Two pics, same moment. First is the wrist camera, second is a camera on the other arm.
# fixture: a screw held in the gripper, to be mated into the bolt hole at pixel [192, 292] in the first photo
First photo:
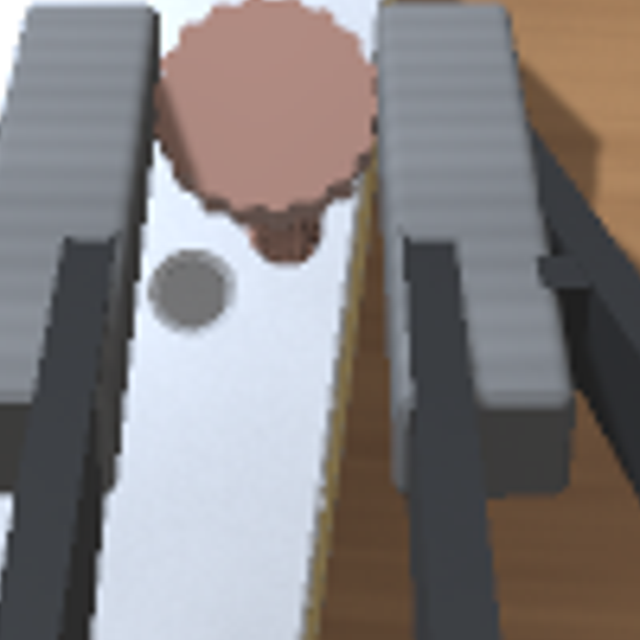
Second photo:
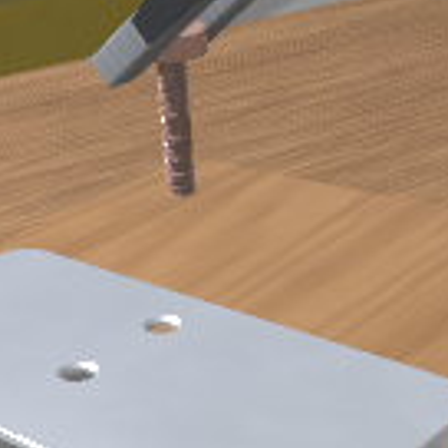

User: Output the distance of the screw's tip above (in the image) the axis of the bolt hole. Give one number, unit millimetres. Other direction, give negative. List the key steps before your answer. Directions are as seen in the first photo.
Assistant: Tip at [285, 230], bolt hole at [192, 292]
Gap along the axis ≈ 26.2 mm
Pushed straight in, it lands at [288, 304]
Its miss has a component of 12.2 px down in the image
Scale that way ≈ 10.79 px/mm
Offset = 12.2 / 10.79 = 1.1 mm
Answer: -1.1
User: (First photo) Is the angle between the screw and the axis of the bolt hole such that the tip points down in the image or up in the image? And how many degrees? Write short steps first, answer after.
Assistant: Tip at [285, 230]
30 mm back along its center line: [268, 118]
If it were straight, that would be at [281, 111]
The difference has a component of 6.7 px down in the image
At about 14.8 px/mm, that's 6.7 / 14.8 = 0.5 mm
Its top leans asin(0.5 / 30) = 1° that way, so its tip points up in the image
Answer: up, 1°
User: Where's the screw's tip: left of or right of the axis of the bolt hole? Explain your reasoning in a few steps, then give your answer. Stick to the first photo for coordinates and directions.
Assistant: Tip at [285, 230], bolt hole at [192, 292]
Gap along the axis ≈ 26.2 mm
Pushed straight in, it lands at [288, 304]
Its miss has a component of 95.8 px right
Scale that way ≈ 11.16 px/mm
Offset = 95.8 / 11.16 = 8.6 mm
Answer: right
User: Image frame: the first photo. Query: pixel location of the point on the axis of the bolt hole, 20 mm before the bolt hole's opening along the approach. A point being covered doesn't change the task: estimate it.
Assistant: [180, 236]
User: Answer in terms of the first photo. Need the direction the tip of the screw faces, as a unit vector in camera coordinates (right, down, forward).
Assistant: [0.03, 0.42, 0.91]
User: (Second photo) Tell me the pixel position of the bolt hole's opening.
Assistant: [162, 324]
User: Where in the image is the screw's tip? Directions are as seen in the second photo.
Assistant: [181, 192]
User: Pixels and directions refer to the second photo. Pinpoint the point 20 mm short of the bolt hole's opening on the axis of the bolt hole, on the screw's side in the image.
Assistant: [154, 234]
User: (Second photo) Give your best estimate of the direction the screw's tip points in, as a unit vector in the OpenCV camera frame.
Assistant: [0.06, 0.90, 0.43]
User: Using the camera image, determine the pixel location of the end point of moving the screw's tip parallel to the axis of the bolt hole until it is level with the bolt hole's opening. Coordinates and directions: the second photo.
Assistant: [190, 309]
